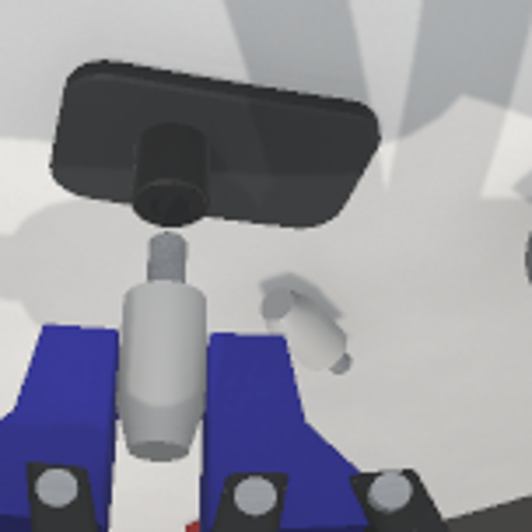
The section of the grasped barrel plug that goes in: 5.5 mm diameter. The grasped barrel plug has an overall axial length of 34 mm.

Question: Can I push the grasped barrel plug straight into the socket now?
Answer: Yes. It's lined up and straight, so push it straight in.
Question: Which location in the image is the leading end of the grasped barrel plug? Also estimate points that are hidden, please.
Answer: (168, 239)
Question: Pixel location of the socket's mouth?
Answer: (170, 206)
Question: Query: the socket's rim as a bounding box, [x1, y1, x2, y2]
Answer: [150, 194, 190, 217]
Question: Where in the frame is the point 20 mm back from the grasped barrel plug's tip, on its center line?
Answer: (162, 357)
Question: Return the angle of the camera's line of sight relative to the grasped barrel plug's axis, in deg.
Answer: 55
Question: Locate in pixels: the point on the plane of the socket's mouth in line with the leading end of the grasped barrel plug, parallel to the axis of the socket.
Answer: (169, 206)
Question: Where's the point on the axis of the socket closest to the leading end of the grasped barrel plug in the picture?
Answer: (169, 239)
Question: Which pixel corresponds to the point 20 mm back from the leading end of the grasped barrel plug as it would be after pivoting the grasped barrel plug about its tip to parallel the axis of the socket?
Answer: (162, 357)
